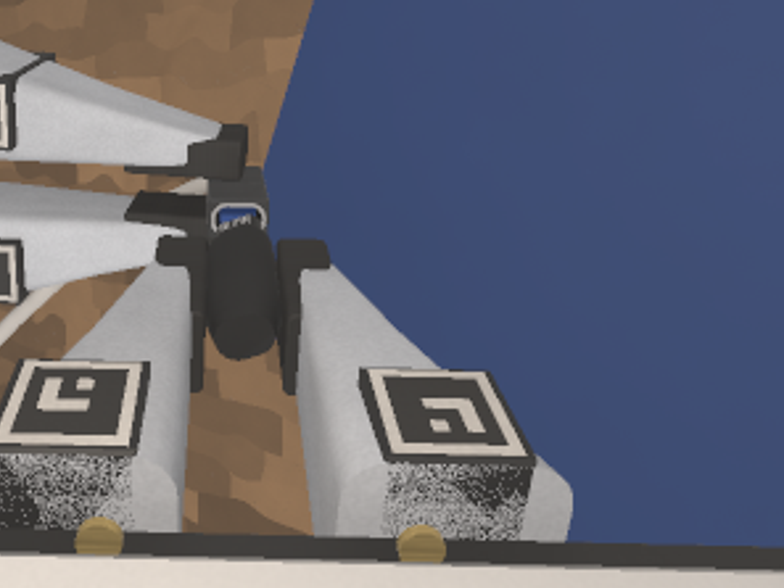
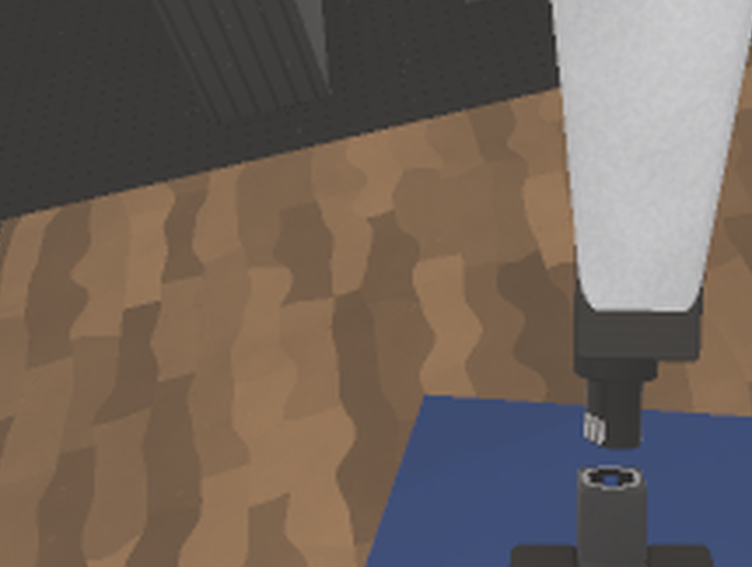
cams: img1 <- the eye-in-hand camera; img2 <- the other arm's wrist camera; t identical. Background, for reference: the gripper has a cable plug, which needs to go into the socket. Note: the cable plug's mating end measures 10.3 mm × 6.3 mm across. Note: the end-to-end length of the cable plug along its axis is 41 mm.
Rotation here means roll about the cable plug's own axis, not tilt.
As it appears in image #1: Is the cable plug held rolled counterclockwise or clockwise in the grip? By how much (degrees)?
counterclockwise, 22°
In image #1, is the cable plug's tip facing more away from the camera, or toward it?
away
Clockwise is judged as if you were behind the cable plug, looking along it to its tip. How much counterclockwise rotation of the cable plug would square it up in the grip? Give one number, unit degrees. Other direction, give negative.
-22
